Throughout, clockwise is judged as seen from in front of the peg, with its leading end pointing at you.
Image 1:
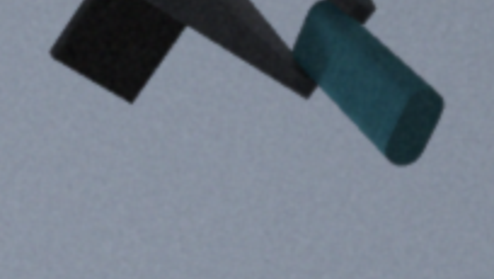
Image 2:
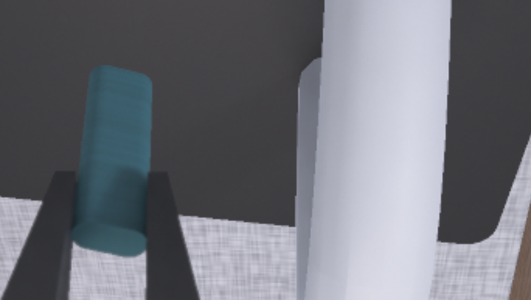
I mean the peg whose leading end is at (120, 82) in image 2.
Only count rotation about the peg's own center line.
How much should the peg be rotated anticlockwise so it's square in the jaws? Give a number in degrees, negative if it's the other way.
-15.4
